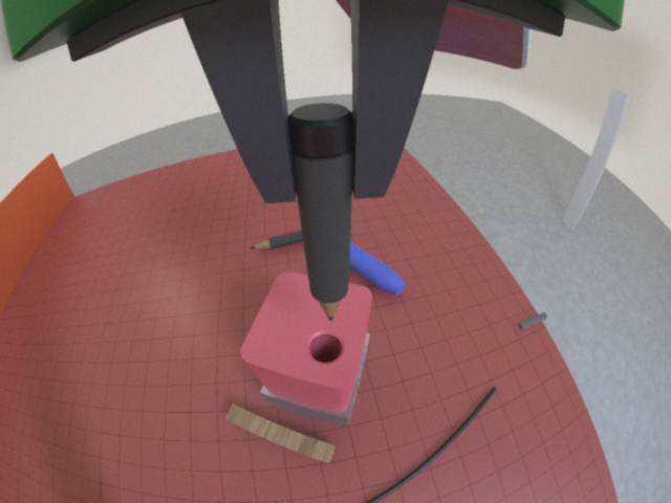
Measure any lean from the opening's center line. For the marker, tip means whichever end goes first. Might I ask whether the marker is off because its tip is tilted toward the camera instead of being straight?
No
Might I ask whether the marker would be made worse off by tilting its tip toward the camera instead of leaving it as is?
No
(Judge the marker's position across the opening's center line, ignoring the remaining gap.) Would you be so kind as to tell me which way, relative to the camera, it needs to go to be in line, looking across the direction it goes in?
Toward the camera
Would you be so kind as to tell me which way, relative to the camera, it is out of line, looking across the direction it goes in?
Away from the camera
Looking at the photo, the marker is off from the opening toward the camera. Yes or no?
No
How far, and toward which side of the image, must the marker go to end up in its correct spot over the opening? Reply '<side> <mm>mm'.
left 4mm
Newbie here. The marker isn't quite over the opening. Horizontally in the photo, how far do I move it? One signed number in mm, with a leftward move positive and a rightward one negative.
+4 mm
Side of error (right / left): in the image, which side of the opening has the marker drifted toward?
Right
